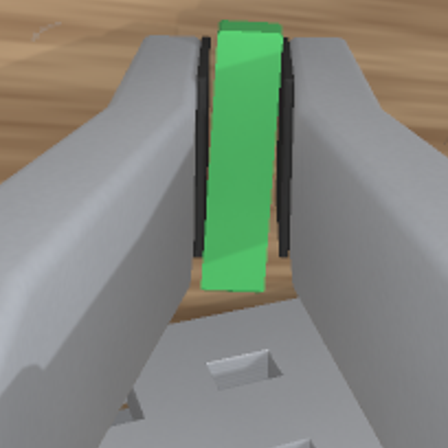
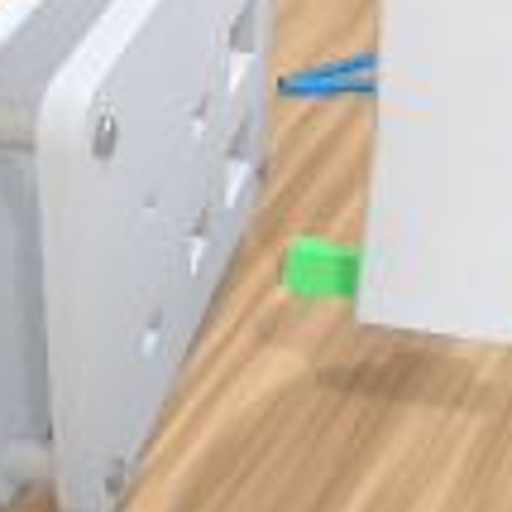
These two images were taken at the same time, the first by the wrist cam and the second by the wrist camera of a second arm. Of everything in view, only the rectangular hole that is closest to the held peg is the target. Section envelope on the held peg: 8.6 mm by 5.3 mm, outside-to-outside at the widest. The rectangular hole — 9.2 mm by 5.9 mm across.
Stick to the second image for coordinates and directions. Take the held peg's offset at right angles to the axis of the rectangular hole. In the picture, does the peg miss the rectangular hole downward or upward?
It misses downward in the picture.
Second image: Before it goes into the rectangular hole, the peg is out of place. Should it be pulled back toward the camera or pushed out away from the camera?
Pulled back
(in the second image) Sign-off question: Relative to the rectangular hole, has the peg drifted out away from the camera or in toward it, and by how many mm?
Out away from the camera, 2 mm
